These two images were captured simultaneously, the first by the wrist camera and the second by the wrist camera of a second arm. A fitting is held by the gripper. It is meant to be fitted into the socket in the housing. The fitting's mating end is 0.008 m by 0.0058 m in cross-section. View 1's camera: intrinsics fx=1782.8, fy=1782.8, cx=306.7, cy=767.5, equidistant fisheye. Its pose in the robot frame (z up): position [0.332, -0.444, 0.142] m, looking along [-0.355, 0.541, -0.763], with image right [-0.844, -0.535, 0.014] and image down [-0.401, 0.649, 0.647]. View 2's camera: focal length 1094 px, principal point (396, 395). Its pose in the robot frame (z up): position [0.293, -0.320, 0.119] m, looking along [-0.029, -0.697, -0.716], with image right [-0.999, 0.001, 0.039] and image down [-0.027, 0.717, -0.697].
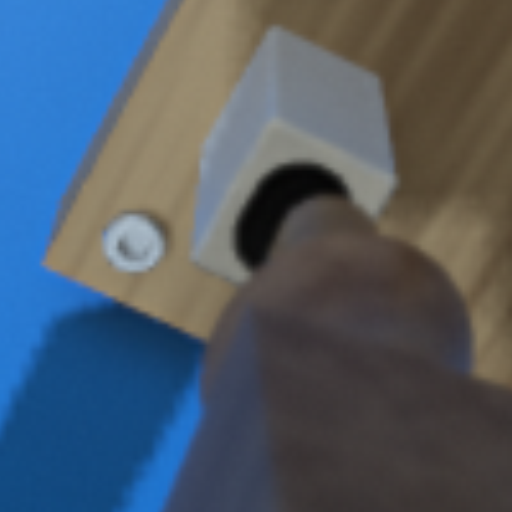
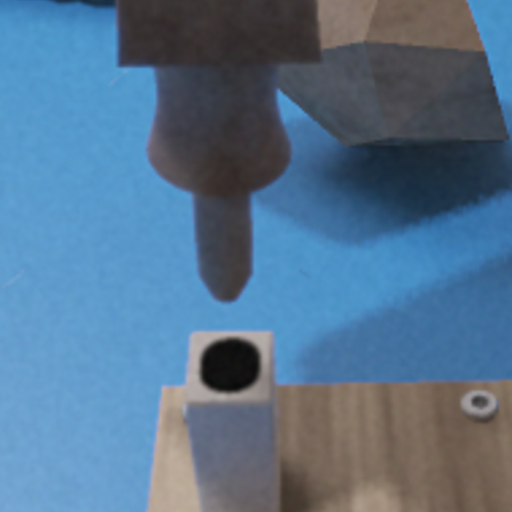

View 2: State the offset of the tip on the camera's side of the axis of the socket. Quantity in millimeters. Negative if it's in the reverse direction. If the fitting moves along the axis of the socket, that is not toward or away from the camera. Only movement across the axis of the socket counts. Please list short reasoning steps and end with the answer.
View 2: tip at (225, 289), socket at (230, 364)
View 1: tip at (318, 232), socket at (292, 223)
Let g be the gap along the axis, d the offset away from view 2's camera, and s the offset to the right in view 2
s ≈ 0.3 mm
In view 2 it looks 8.0 mm out along the axis: 0.72 g + 0.69 d = 8.0
In view 1 it looks 0.6 mm out along the axis: 0.39 g - 0.85 d + 0.37 s = 0.6
Solving: g = 8.1 mm, d = 3.1 mm
=> -3.1
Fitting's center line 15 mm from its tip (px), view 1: (333, 348)
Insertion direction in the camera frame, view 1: [-0.01, -0.65, 0.76]
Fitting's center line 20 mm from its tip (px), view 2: (218, 125)
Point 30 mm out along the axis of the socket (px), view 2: (206, 126)
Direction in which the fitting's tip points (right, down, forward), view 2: [-0.08, 0.70, 0.71]
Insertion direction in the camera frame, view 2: [-0.04, 0.70, 0.72]
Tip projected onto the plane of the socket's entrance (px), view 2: (231, 345)
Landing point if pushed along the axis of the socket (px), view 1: (315, 183)
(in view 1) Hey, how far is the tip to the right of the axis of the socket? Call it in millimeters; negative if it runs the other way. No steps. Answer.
1.6
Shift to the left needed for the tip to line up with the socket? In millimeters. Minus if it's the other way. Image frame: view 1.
1.6
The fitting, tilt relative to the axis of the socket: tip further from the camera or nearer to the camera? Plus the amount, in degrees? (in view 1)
1° nearer
